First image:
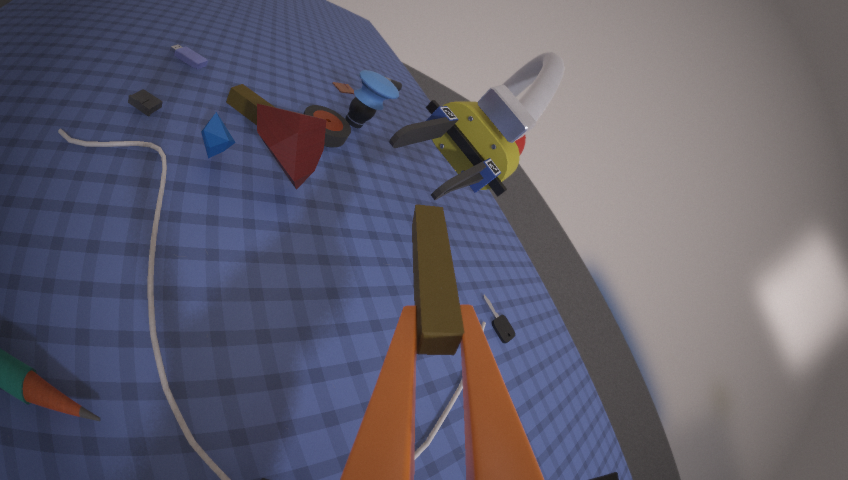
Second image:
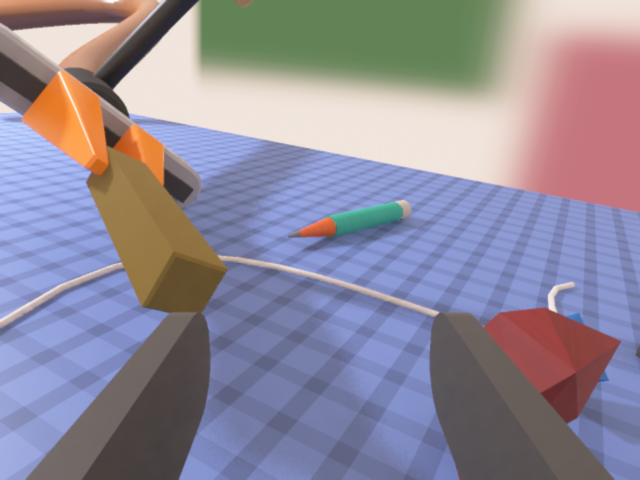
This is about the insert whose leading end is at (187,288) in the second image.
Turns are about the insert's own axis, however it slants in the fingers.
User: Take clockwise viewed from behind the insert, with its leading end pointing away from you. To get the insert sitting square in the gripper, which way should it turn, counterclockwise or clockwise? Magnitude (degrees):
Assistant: counterclockwise, 10 degrees
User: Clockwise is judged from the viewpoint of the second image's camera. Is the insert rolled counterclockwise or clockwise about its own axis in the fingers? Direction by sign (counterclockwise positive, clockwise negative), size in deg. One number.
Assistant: 10
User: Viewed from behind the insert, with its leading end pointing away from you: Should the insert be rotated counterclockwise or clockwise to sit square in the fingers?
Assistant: counterclockwise
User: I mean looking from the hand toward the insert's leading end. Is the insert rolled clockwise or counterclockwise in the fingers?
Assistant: clockwise
